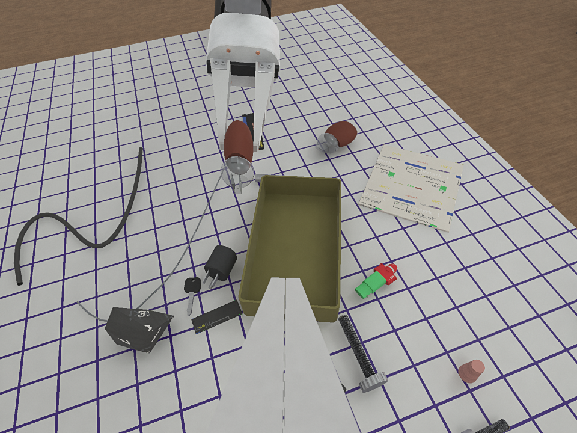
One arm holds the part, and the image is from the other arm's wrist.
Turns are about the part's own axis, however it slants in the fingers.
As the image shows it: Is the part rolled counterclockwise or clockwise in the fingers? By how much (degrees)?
Counterclockwise, 8°
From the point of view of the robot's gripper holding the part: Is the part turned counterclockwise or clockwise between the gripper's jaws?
Clockwise
